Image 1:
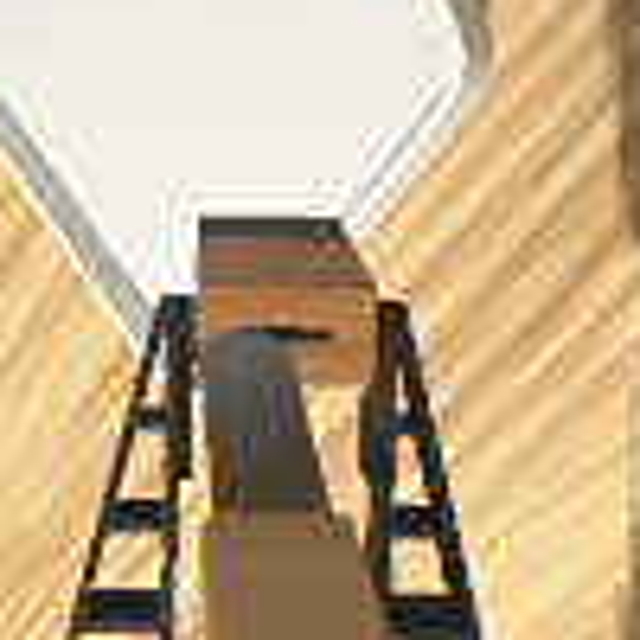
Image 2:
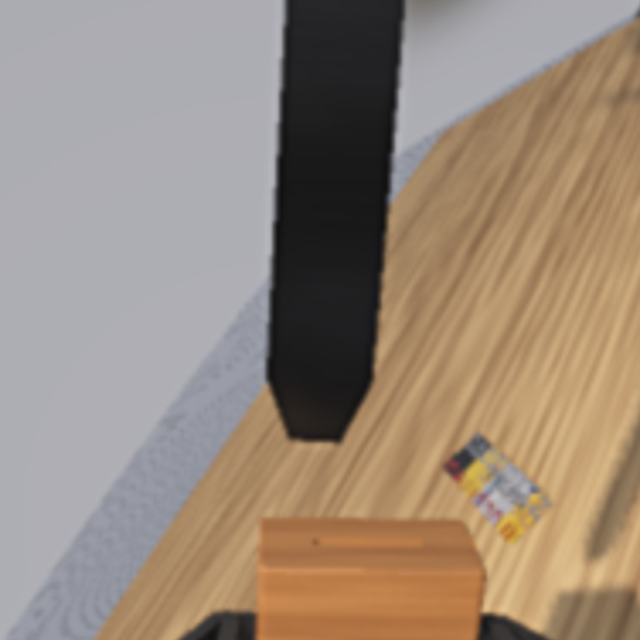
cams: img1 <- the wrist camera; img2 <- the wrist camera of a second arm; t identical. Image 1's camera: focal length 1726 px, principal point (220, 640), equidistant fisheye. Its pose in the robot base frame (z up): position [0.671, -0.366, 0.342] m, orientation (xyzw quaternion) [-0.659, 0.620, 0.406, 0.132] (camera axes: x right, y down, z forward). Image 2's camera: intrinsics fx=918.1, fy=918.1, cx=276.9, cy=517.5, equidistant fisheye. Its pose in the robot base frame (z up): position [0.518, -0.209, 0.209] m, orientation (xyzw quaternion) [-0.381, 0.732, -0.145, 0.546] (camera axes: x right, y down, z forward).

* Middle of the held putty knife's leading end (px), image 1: (241, 332)
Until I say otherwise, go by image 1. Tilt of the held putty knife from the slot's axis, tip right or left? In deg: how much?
Left, 2 degrees
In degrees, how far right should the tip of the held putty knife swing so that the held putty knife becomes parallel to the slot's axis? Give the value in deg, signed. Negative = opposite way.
2
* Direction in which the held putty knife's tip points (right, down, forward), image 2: [-0.05, 0.88, 0.48]
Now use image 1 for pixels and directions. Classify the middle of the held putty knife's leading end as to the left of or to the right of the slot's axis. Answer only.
Left
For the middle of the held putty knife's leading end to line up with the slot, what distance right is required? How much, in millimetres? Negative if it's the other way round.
6.9
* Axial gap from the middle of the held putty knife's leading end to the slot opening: 12.0 mm
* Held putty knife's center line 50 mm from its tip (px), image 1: (262, 457)
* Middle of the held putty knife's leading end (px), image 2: (314, 441)
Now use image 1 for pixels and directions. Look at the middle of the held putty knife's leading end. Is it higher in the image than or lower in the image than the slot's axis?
Higher
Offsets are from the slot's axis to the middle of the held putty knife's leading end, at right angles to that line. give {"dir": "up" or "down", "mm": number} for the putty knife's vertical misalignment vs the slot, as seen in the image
{"dir": "up", "mm": 2.8}
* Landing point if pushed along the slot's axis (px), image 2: (311, 532)
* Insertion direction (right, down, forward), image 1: [-0.01, -0.37, 0.93]
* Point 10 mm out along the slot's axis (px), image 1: (288, 348)
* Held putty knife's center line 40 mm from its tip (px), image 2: (338, 104)
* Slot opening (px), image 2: (368, 542)
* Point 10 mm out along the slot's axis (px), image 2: (373, 466)
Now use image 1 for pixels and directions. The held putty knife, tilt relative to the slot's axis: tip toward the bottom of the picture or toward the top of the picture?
Up
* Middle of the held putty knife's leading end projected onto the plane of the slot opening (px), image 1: (239, 315)
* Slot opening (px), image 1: (285, 334)
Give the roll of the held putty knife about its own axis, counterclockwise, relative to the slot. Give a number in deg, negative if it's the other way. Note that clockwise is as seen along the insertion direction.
0
